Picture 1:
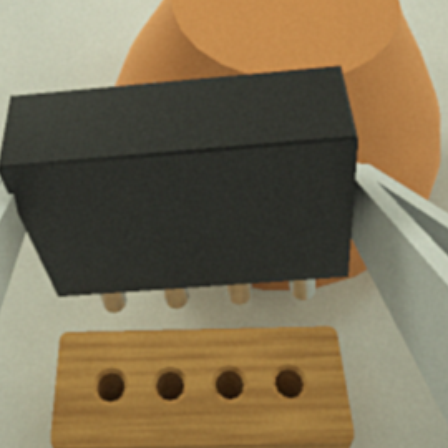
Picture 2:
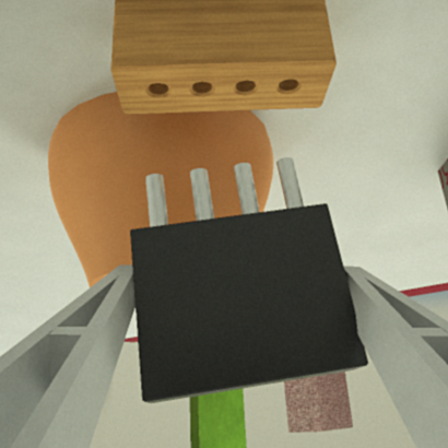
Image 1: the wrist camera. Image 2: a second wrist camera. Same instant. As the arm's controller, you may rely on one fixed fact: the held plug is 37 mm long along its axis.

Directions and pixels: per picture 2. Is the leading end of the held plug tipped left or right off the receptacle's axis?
left
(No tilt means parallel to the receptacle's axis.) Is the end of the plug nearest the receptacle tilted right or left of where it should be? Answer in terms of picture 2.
left
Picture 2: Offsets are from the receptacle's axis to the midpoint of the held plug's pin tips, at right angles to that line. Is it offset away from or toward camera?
Away
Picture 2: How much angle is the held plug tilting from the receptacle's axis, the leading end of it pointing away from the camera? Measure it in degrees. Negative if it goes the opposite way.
0
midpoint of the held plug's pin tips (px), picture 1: (207, 294)
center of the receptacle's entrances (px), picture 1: (199, 384)
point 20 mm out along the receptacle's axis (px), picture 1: (200, 316)
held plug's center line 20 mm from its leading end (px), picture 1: (191, 209)
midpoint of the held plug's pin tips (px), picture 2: (220, 169)
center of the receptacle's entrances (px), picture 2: (224, 88)
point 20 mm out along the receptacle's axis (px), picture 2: (230, 188)
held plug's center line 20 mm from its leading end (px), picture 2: (237, 277)
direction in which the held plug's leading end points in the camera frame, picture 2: [-0.15, -0.89, 0.43]
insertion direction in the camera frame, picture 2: [-0.05, -0.90, 0.44]
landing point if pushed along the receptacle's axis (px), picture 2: (217, 106)
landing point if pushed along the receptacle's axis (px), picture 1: (207, 341)
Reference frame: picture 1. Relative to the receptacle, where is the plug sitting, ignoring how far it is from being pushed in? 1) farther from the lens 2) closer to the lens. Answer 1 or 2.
1
